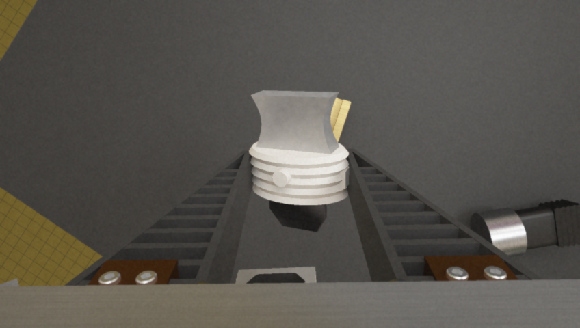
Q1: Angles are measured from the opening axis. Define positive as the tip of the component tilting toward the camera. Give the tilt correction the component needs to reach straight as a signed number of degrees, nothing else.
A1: 4.2

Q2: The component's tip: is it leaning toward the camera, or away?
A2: away

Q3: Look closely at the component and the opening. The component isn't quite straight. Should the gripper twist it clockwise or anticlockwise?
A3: anticlockwise

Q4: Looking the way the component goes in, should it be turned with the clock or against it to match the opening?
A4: Against it

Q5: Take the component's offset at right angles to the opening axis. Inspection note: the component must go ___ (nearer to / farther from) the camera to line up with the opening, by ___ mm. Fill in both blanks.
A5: Farther from, 2.8 mm

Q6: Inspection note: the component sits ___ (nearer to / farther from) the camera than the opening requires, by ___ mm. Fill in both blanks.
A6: Nearer to, 2.8 mm

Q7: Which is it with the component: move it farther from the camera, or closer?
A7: Move it farther from the camera, 2.8 mm.

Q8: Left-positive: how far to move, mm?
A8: 13.8 mm

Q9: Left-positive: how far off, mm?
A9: -13.8 mm

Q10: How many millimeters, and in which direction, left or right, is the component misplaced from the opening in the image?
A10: 13.8 mm, right
